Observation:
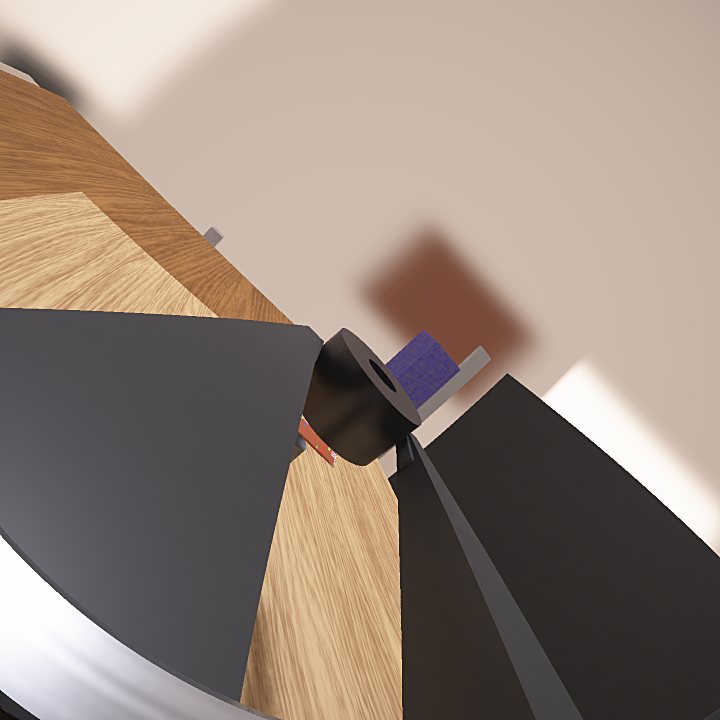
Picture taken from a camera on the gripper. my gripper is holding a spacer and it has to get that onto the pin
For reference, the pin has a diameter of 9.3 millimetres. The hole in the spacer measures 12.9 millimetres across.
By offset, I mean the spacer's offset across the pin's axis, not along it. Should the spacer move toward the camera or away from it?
toward

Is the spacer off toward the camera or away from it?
away

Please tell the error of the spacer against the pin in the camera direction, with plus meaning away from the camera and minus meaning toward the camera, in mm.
+6.5 mm

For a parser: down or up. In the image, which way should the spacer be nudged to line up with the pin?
up

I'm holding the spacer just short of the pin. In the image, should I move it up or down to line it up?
up

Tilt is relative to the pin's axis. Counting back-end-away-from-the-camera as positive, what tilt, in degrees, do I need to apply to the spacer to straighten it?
4 degrees

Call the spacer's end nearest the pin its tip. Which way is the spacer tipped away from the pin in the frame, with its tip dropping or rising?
rising

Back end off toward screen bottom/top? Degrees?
Toward screen bottom, 3°

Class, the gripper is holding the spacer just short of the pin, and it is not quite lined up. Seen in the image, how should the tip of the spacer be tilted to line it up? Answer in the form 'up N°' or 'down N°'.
down 3°
